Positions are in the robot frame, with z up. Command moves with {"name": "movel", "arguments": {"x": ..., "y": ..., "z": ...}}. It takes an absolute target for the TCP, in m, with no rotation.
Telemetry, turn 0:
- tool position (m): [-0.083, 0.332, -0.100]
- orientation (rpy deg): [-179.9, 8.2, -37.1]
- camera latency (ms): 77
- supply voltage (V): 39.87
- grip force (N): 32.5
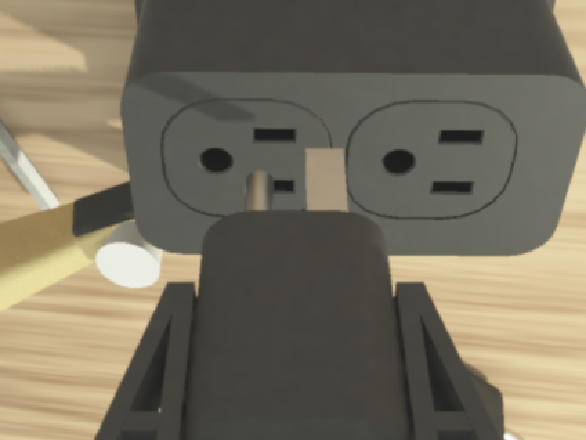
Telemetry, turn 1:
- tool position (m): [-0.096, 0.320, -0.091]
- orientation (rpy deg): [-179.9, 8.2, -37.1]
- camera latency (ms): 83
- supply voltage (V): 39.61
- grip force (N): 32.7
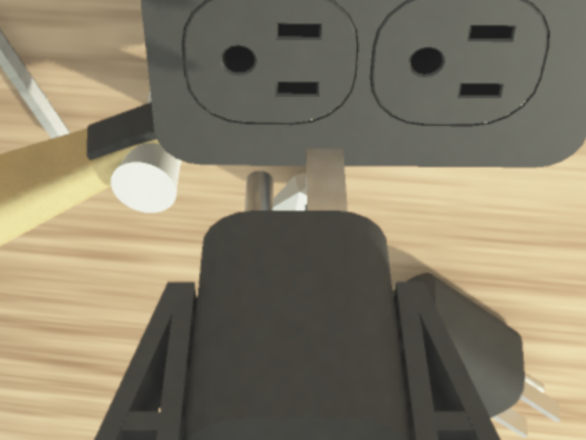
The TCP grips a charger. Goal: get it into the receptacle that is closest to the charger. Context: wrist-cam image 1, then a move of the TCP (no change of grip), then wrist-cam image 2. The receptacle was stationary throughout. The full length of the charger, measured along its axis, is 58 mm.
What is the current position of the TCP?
[-0.096, 0.320, -0.091]
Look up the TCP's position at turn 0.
[-0.083, 0.332, -0.100]
